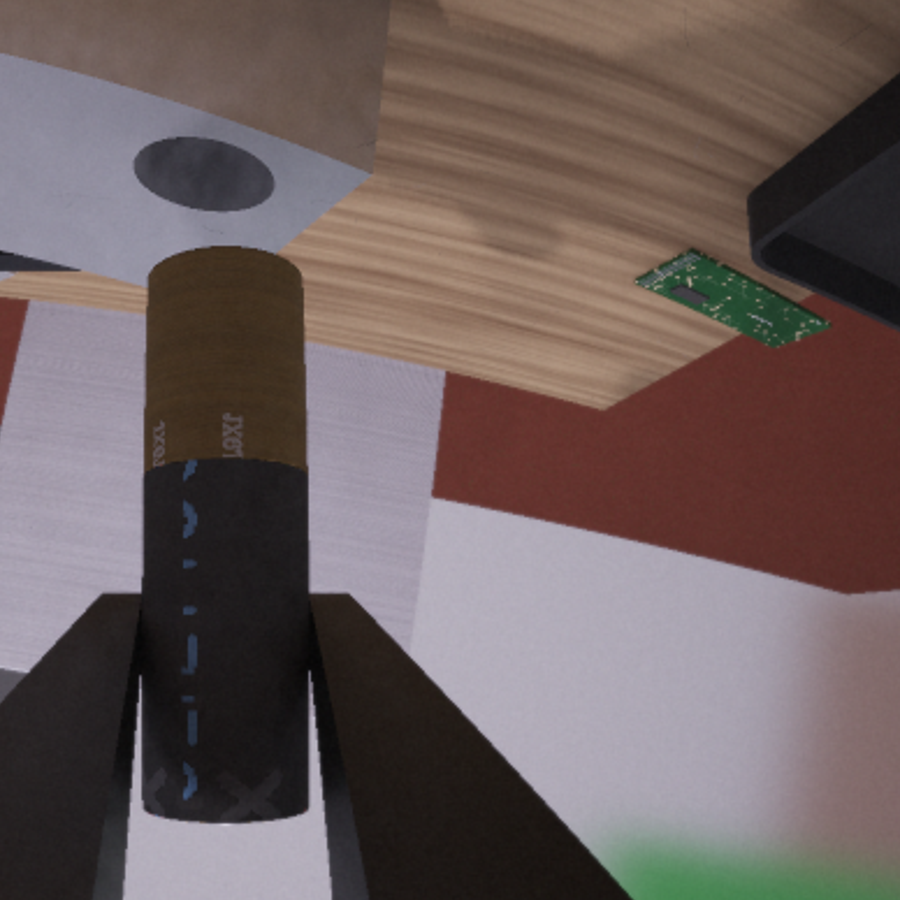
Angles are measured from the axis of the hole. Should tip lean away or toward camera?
toward

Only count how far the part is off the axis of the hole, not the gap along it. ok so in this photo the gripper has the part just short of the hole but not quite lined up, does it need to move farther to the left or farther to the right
farther to the left

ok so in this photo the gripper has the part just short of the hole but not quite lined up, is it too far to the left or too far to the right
too far to the right

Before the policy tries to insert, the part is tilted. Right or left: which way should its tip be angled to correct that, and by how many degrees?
Right, 9 degrees

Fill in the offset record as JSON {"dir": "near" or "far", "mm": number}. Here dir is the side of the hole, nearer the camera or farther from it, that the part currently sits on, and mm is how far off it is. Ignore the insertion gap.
{"dir": "near", "mm": 8.9}

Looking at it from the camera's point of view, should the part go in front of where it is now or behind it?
behind
